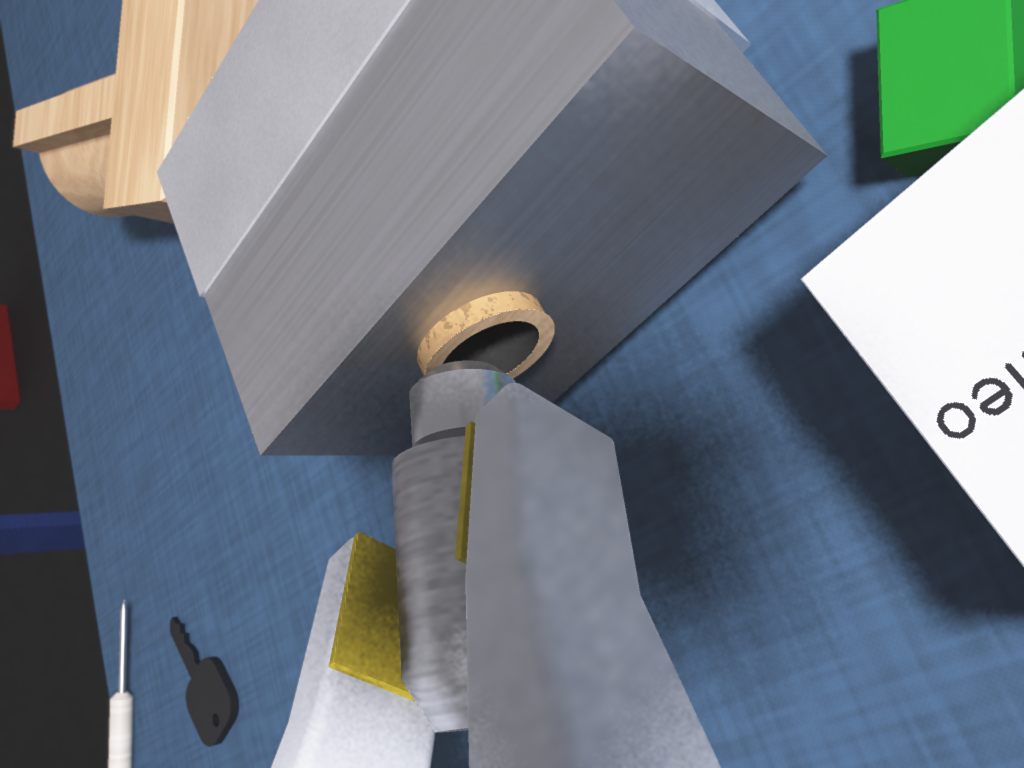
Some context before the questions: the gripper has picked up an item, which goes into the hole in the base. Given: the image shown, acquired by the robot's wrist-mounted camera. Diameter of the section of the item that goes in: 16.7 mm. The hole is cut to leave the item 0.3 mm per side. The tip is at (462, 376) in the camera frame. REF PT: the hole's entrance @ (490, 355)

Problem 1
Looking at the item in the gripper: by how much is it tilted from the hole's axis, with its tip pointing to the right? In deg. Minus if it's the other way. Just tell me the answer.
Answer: 19.6
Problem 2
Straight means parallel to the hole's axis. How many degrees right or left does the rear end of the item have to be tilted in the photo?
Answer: 19.6° right.
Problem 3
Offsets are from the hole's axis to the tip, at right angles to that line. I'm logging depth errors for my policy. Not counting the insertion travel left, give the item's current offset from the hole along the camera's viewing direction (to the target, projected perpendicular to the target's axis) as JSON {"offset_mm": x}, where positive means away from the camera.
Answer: {"offset_mm": -2.1}
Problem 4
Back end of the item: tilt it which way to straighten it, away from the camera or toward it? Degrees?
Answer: Toward the camera, 2.3°
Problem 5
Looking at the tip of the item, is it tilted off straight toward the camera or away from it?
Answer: Toward
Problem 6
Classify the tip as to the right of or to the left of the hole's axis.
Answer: Left
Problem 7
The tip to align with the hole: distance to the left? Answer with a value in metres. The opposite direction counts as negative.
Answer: -0.0055
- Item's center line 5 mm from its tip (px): (464, 405)
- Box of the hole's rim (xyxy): [440, 320, 538, 387]
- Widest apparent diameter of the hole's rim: 108 px
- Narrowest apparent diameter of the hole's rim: 50 px
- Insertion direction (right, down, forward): [-0.42, -0.80, 0.43]
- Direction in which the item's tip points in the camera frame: [-0.10, -0.92, 0.38]
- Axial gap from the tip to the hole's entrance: 0.0021 m
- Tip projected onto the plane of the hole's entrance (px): (456, 365)
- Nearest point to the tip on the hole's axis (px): (495, 365)
